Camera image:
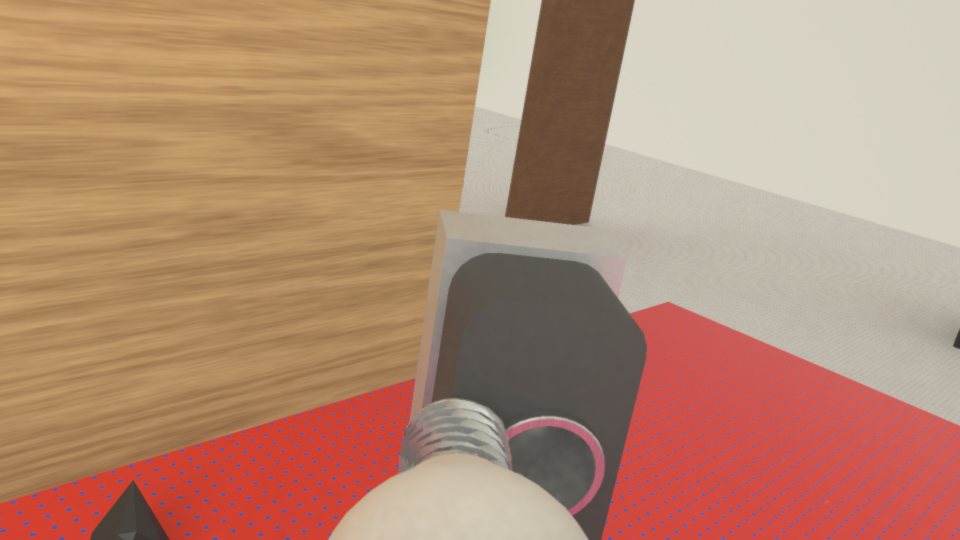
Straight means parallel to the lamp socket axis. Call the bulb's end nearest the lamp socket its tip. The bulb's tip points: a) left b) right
b

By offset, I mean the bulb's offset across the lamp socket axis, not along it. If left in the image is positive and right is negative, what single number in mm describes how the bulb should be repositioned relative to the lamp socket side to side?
-19.1 mm

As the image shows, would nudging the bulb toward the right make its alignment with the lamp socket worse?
No

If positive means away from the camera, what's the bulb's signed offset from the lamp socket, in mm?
-16.4 mm

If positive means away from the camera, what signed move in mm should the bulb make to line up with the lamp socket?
+16.4 mm

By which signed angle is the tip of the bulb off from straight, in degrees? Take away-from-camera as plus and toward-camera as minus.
+3.6°
